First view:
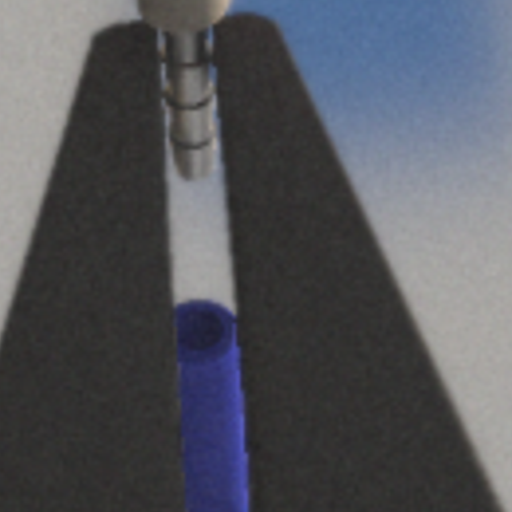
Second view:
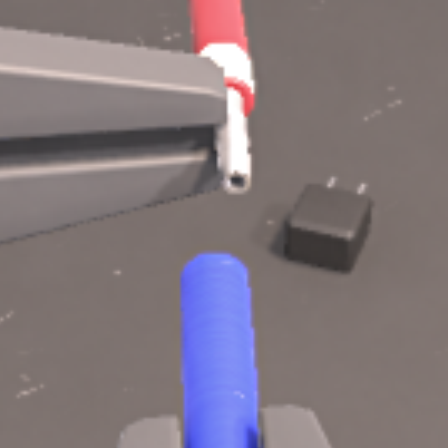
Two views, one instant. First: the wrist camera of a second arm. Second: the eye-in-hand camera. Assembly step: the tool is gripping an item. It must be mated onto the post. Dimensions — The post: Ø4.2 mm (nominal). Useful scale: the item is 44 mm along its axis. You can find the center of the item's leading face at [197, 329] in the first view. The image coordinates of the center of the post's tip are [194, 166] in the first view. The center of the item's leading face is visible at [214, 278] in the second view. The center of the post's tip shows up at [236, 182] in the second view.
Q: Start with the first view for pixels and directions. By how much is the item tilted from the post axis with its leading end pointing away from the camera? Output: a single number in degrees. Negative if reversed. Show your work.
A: Leading end at [197, 329]
20 mm back along its center line: [207, 460]
If it were straight, that would be at [207, 455]
The difference has a component of 4.8 px nearer to the camera
At about 9.28 px/mm, that's 4.8 / 9.28 = 0.5 mm
Its tail end leans asin(0.5 / 20) = 1° that way, so its leading end points further from the camera
So: 1
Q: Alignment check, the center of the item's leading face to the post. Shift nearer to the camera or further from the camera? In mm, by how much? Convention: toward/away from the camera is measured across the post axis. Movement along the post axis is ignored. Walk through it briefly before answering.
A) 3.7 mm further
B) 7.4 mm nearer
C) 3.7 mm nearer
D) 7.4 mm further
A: The first view: leading end at [197, 329], post at [194, 166]
The second view: leading end at [214, 278], post at [236, 182]
Let g be the gap along the axis, d the offset away from the first view's camera, and s the offset to the right in the first view
s ≈ -0.7 mm
In the first view it looks 14.2 mm out along the axis: 0.66 g - 0.75 d = 14.2
In the second view it looks -3.7 mm across the axis (right is positive): 1.0 d + 0.05 s = -3.7
Solving: g = 17.4 mm, d = -3.7 mm
So: A
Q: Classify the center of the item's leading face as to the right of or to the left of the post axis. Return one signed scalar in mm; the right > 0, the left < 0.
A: -0.7
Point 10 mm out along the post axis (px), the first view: [200, 242]
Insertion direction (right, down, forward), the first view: [-0.01, -0.77, -0.64]
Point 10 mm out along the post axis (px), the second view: [242, 231]
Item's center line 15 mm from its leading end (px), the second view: [218, 368]
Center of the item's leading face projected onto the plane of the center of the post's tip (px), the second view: [205, 190]
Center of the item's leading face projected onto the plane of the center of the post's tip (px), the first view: [188, 201]
